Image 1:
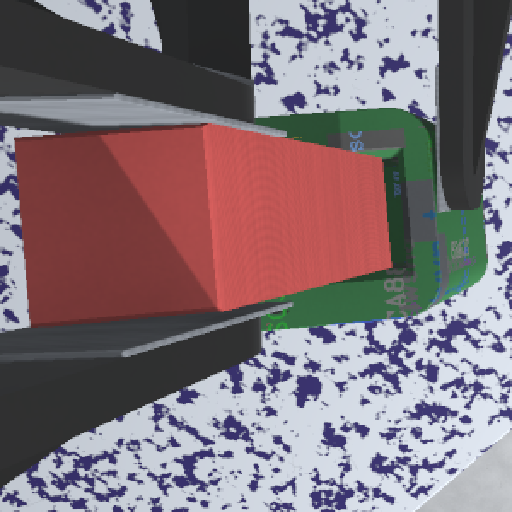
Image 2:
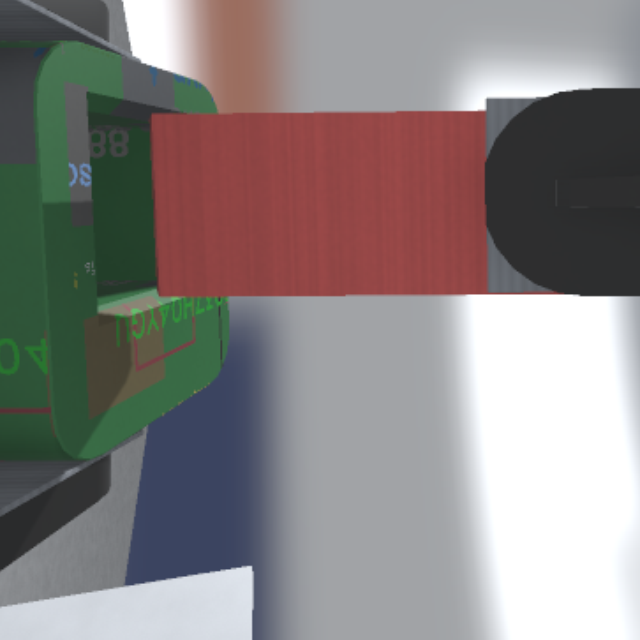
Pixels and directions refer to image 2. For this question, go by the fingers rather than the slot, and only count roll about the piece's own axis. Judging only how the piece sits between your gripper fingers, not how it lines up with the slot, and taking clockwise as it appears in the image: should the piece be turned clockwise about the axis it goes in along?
Yes
